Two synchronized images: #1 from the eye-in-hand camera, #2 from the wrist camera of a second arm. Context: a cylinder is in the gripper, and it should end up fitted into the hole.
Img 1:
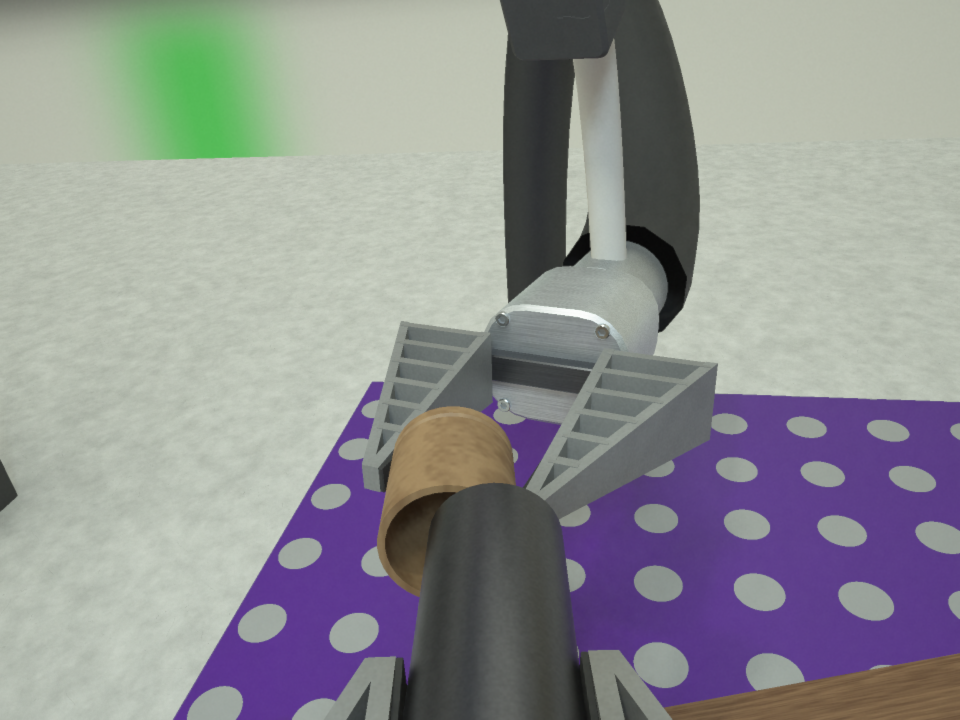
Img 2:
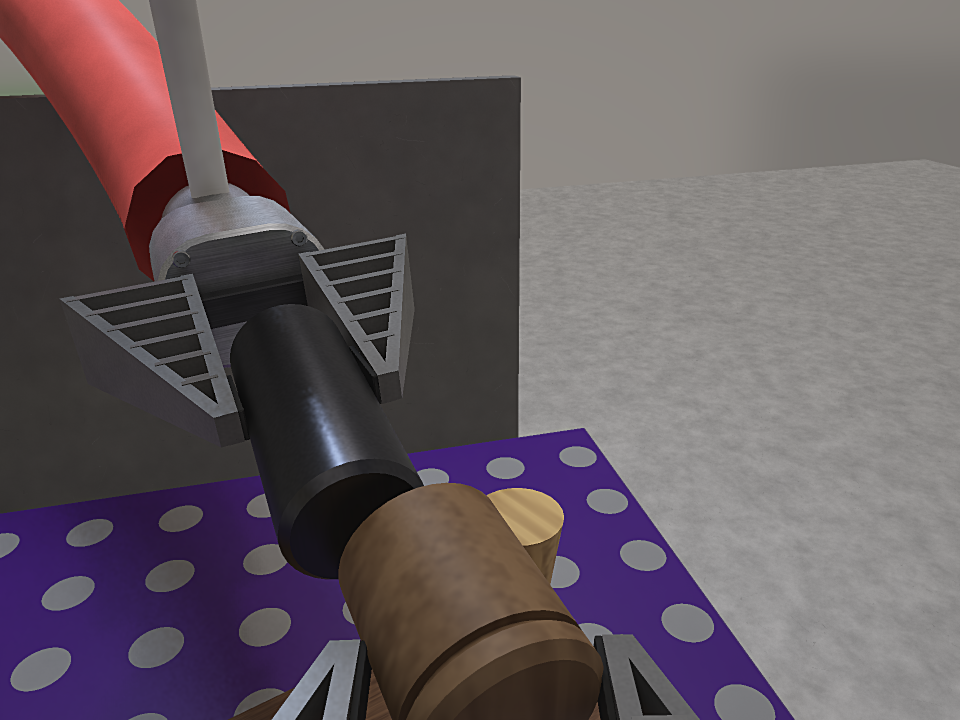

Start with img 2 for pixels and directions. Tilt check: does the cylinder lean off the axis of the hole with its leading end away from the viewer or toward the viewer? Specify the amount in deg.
Toward, 1°
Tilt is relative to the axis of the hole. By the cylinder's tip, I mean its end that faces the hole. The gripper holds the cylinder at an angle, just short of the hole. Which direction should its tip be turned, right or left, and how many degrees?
Right, 2 degrees
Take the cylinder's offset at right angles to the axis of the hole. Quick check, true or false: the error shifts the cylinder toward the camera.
True
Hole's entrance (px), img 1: [449, 546]
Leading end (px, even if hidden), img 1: [495, 534]
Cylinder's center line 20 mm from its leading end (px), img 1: [495, 602]
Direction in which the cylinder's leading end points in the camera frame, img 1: [0.02, -0.41, 0.91]
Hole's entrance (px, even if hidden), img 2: [422, 552]
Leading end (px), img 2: [358, 527]
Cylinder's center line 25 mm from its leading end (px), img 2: [325, 446]
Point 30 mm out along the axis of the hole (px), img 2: [370, 456]
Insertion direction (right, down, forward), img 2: [0.43, 0.48, -0.77]
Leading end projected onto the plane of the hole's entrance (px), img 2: [366, 545]
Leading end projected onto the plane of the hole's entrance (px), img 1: [494, 520]
